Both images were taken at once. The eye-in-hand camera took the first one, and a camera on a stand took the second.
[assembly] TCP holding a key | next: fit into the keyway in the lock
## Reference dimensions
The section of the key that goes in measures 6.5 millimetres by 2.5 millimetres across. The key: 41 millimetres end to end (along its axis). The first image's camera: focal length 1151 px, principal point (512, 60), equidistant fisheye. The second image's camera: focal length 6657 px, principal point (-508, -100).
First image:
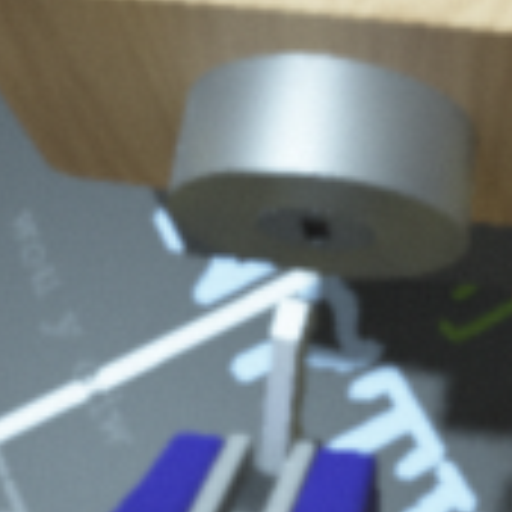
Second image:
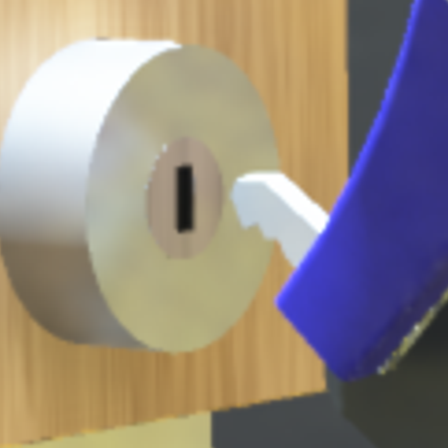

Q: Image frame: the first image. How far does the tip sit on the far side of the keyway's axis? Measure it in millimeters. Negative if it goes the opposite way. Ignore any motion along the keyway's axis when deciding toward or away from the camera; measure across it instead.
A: -2
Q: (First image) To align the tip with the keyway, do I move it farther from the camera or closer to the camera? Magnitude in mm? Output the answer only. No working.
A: Farther, 2 mm
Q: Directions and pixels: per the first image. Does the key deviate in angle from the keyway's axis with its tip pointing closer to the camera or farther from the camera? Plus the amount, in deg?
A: Closer, 33°
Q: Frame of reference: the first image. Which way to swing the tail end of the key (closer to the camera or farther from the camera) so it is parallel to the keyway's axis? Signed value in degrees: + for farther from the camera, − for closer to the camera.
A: -33
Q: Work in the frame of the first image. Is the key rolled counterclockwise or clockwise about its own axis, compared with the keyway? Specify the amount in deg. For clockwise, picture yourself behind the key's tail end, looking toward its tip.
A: Counterclockwise, 8°
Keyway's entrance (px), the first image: (316, 230)
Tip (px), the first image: (297, 298)
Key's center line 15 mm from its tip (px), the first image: (283, 435)
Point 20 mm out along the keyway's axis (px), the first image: (291, 419)
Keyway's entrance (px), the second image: (184, 198)
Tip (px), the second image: (242, 184)
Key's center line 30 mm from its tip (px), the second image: (438, 365)
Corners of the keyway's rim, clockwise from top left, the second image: (175, 166), (192, 164), (194, 230), (176, 233)
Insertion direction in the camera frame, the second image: [-0.71, -0.02, 0.71]
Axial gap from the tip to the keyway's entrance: 8 mm
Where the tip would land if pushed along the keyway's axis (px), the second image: (179, 180)
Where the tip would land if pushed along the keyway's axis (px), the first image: (307, 222)
